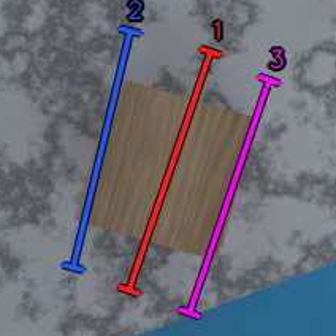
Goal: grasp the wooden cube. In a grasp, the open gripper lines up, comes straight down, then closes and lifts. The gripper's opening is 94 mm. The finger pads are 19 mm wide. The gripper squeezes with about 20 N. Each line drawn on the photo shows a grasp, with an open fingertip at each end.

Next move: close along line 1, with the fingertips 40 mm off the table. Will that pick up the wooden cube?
Yes
